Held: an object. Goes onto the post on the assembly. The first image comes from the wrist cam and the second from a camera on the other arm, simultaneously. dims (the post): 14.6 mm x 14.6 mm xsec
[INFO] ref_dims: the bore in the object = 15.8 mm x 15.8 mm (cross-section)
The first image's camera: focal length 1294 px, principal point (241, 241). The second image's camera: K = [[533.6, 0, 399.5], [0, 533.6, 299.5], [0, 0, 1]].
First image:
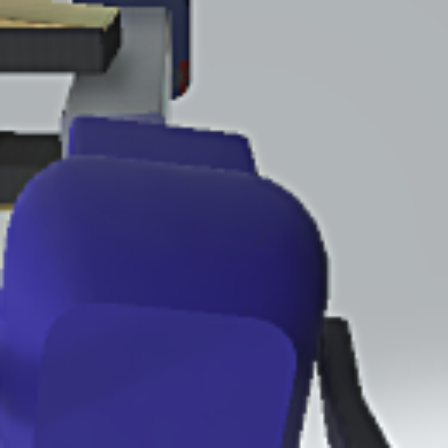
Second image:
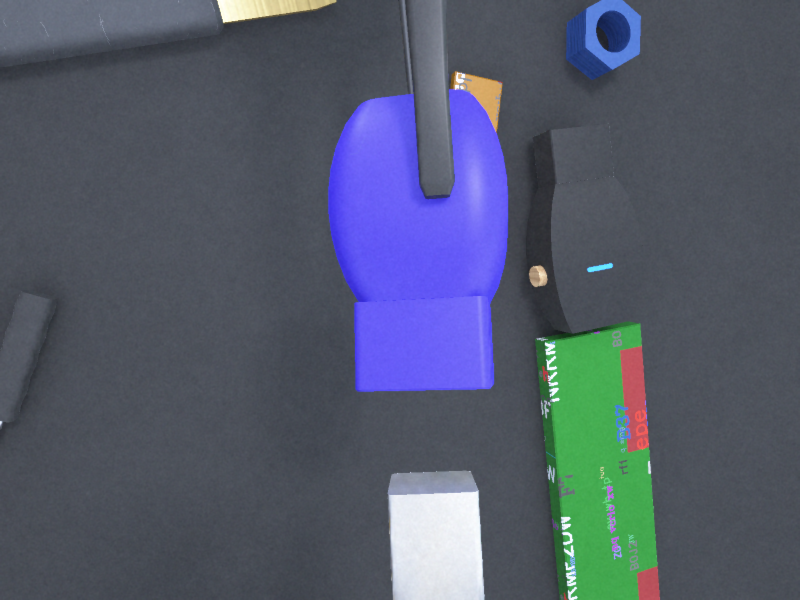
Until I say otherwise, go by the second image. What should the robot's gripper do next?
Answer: Swing the object's rear end 2.4° towards the camera, pivoting on its leading end. Turn it 8.9° counterclockwise, as seen from its rear end. Move the object 0.6 mm left and 5.4 mm towards the camera. Then guide it straight on.
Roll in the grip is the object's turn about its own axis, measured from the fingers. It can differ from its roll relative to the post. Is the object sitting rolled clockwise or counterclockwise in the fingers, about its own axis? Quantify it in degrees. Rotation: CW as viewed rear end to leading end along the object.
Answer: 9.0° clockwise
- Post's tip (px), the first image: (114, 163)
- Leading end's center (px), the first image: (151, 207)
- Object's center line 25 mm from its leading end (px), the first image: (155, 291)
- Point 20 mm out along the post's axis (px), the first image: (107, 215)
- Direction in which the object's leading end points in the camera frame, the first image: [-0.08, -0.40, 0.91]
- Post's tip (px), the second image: (431, 482)
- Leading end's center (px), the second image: (430, 387)
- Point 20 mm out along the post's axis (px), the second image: (426, 365)
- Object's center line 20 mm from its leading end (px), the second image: (426, 280)
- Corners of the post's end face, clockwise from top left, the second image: (391, 473), (470, 470), (479, 492), (387, 495)
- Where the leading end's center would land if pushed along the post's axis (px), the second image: (434, 474)
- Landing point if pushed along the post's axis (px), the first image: (153, 167)
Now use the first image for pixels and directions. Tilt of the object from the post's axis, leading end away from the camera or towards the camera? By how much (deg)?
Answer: 0.7° towards
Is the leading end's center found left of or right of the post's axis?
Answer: Right
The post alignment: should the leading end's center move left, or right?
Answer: Left
